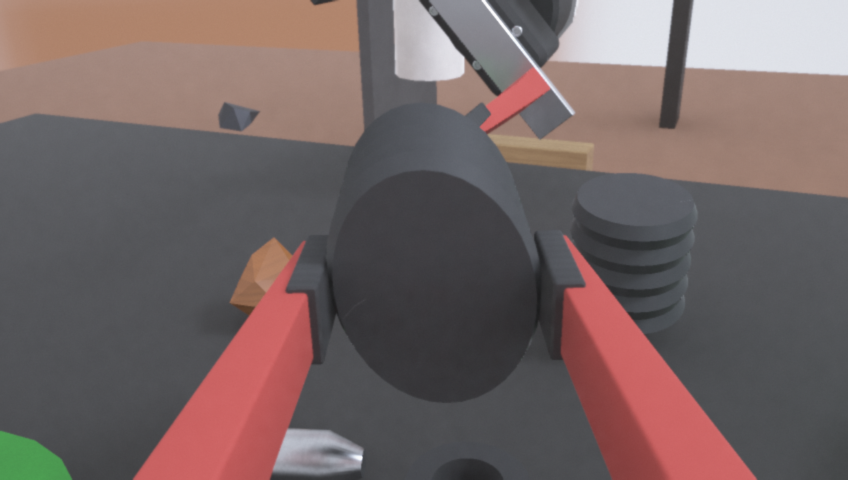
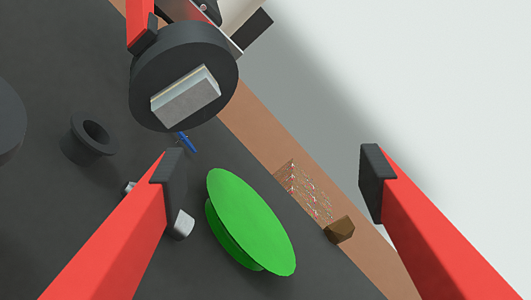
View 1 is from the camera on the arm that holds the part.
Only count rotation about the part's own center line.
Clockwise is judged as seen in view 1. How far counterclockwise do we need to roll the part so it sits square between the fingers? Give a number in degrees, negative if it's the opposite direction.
-11
